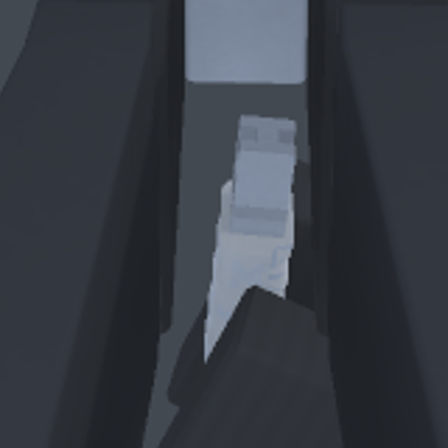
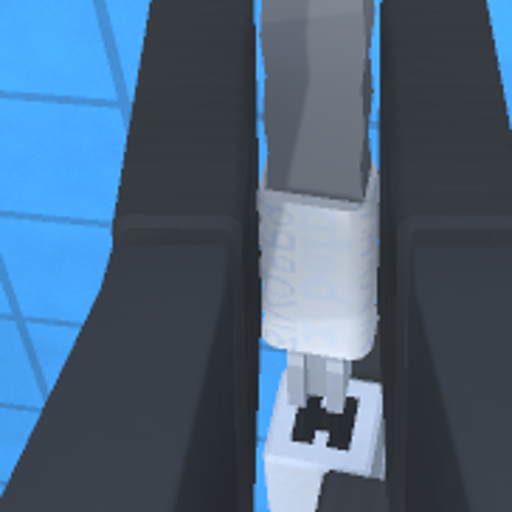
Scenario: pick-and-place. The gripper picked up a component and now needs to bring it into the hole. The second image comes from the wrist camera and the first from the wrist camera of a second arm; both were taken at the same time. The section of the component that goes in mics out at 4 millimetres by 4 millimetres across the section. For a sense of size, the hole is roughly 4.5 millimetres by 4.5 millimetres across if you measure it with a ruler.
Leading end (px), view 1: (267,135)
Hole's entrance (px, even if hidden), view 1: (245,48)
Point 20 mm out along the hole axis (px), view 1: (244,262)
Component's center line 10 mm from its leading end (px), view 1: (253,239)
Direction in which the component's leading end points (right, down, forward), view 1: [0.08, -0.87, -0.49]
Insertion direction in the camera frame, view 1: [-0.01, -0.87, -0.49]
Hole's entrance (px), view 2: (325,419)
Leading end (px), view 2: (320,387)
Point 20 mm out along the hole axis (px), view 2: (317,273)
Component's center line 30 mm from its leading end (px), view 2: (318,100)
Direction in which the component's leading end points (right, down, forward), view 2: [0.06, 0.74, 0.67]
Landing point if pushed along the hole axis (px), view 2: (322,438)
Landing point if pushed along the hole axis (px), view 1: (269,50)
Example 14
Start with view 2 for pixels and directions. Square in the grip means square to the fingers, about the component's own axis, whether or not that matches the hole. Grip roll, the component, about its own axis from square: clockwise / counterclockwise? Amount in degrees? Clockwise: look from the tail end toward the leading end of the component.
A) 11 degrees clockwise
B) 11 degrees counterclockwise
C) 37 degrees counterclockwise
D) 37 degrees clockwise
A
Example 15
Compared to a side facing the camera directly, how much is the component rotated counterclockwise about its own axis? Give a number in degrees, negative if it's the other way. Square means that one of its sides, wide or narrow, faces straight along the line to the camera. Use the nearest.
-11
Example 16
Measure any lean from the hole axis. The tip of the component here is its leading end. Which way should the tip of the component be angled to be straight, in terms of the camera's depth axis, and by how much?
Away from the camera, 5°
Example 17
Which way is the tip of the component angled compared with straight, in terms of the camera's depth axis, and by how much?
Toward the camera, 5°
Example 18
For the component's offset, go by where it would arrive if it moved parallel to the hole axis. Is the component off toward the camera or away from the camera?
toward the camera
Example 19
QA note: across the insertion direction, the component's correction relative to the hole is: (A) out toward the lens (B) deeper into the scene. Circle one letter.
B
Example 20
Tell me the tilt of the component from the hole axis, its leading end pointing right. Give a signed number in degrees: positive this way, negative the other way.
-2
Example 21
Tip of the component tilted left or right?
Left
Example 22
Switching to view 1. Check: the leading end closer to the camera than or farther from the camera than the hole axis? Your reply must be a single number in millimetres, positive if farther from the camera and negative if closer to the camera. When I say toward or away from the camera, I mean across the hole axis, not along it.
0
